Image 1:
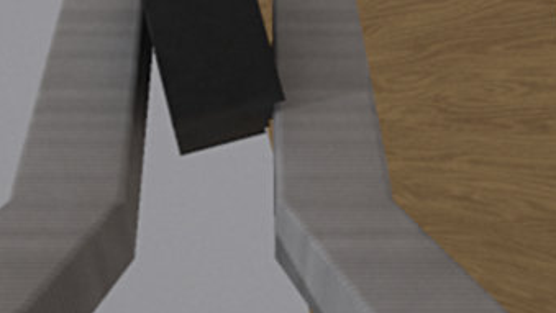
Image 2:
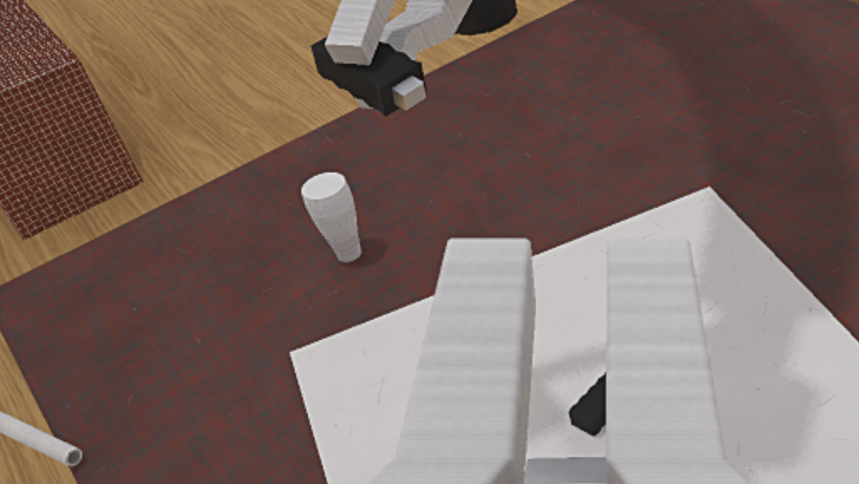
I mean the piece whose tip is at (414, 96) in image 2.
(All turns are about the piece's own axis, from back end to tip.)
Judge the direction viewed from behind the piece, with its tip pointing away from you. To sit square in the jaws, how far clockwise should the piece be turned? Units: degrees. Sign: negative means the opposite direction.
15

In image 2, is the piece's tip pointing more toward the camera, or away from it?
toward
